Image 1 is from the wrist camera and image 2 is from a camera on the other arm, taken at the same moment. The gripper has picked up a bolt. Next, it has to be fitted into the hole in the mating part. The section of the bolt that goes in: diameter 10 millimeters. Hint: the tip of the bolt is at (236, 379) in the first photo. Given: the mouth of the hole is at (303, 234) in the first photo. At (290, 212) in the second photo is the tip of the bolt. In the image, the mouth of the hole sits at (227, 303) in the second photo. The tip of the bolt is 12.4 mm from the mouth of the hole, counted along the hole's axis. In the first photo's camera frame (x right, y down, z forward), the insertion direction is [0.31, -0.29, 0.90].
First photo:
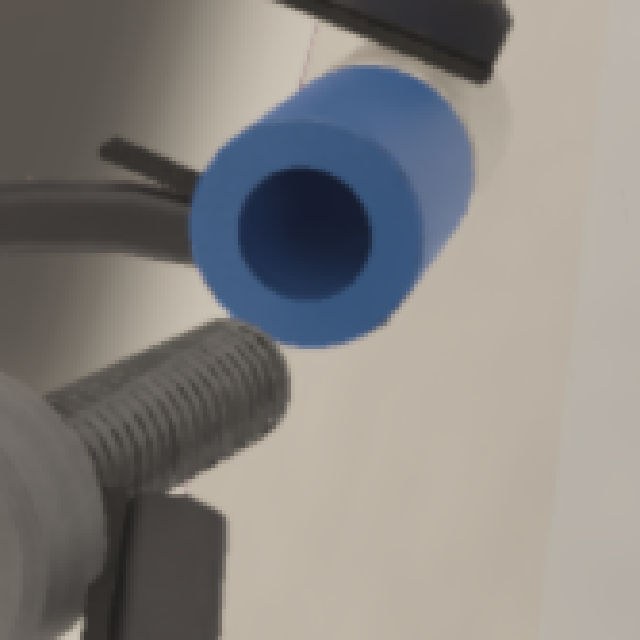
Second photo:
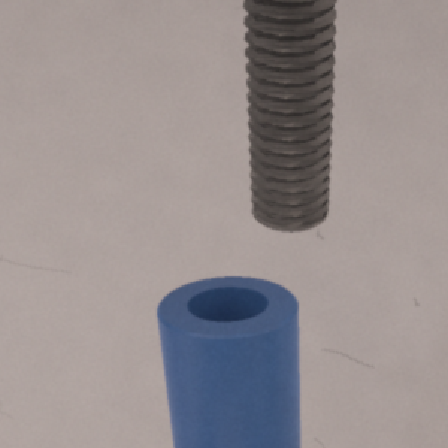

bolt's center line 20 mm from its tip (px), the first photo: (98, 449)
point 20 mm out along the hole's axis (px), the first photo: (238, 300)
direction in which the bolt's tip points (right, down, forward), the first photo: [0.51, -0.24, 0.82]
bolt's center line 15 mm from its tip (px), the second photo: (290, 95)
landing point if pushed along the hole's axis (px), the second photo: (292, 302)
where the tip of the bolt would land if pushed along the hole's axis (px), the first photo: (276, 334)

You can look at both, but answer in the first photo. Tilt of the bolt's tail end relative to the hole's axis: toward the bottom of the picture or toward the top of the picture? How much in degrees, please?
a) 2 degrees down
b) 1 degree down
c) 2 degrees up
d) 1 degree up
c

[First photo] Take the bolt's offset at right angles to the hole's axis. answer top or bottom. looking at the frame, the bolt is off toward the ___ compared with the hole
bottom

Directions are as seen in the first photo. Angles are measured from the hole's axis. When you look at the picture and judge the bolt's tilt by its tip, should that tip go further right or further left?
The tip should go further left.

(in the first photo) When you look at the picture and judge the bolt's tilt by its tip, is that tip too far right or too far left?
The tip is too far right.

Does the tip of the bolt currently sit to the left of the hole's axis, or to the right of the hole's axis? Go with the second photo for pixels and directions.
right

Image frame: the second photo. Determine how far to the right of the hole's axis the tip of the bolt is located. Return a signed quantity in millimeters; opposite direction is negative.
8.7
